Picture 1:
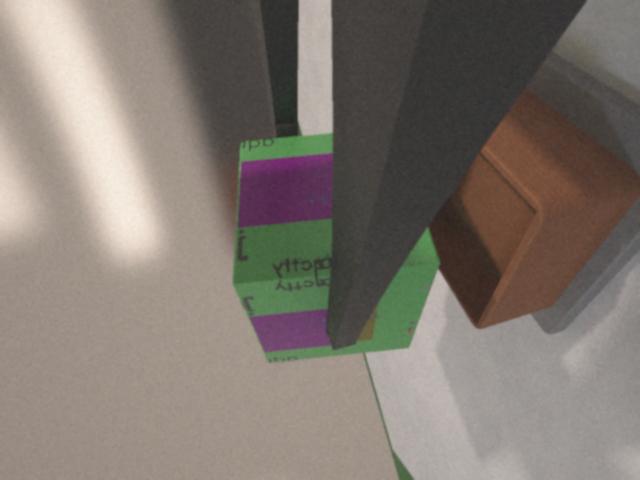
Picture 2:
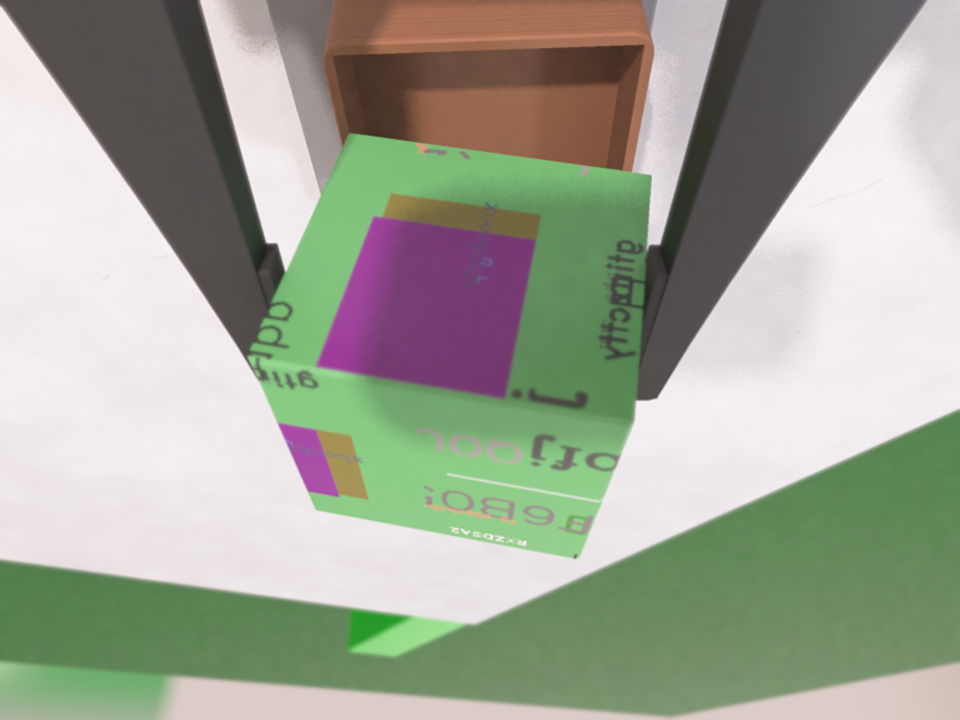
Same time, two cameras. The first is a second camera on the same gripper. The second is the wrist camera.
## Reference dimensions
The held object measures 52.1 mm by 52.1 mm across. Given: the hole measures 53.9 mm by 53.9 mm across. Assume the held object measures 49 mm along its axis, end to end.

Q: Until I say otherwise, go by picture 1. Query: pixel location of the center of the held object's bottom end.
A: [403, 241]
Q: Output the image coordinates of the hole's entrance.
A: [451, 213]
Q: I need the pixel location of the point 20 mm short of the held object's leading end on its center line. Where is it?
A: [342, 247]
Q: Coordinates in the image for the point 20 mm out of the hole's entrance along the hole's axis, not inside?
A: [393, 229]
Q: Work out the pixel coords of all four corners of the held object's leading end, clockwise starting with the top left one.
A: [395, 129], [440, 262], [410, 345], [382, 230]
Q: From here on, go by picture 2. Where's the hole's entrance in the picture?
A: [490, 172]
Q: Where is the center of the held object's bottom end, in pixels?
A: [493, 256]
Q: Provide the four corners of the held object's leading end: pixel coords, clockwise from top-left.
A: [354, 134], [647, 174], [599, 350], [382, 315]
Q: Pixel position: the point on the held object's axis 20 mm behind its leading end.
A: [474, 335]
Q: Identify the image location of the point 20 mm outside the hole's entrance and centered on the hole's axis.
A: [493, 244]
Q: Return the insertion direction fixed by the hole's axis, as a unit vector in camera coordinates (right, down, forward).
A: [-0.02, -0.83, 0.56]
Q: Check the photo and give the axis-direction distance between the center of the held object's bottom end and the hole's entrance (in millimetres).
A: 15.8
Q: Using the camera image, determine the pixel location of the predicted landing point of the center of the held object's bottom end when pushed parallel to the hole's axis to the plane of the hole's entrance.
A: [491, 201]
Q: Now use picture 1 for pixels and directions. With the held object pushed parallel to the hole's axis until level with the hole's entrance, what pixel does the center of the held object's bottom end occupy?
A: [446, 229]
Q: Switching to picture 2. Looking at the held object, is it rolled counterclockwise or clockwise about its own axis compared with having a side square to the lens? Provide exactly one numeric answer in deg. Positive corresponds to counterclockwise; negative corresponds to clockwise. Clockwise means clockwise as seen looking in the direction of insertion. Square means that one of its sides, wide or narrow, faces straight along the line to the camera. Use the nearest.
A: 7
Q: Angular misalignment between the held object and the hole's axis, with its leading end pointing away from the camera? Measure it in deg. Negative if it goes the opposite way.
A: 1
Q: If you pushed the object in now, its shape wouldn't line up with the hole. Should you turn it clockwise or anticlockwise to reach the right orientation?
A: Turn it anticlockwise.
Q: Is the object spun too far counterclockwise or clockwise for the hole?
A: Clockwise
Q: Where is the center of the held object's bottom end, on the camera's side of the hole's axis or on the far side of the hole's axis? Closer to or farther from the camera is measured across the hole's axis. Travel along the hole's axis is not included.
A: far side
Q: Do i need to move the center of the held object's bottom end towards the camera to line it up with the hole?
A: yes
